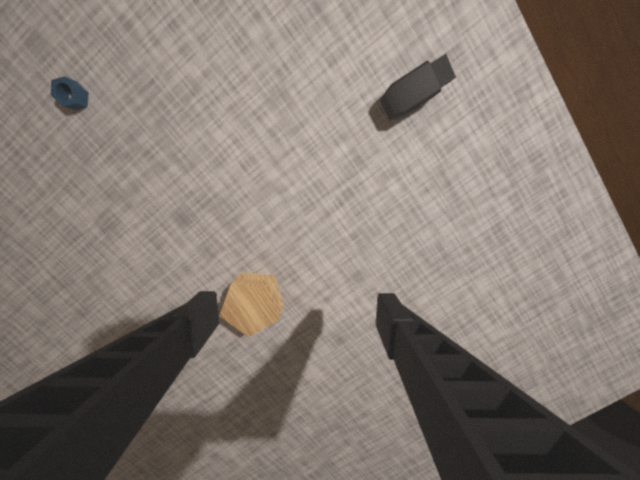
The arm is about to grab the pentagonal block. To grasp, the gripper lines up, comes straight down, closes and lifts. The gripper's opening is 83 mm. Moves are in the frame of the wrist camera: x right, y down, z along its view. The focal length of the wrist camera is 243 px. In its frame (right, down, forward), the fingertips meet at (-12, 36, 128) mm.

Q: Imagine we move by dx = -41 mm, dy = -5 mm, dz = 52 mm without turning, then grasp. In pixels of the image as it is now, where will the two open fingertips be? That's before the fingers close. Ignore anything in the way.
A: (192, 281) and (304, 282)

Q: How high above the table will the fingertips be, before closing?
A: 14 mm

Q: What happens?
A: It's held firmly, and lifts cleanly.

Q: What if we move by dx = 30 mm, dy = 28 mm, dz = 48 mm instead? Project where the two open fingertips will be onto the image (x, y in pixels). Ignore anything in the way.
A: (287, 328) and (402, 329)

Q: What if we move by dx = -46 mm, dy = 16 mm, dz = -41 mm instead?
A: (41, 384) and (275, 387)

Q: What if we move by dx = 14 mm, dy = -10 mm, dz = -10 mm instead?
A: (237, 292) and (408, 294)

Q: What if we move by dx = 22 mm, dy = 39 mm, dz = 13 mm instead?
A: (265, 369) and (408, 371)
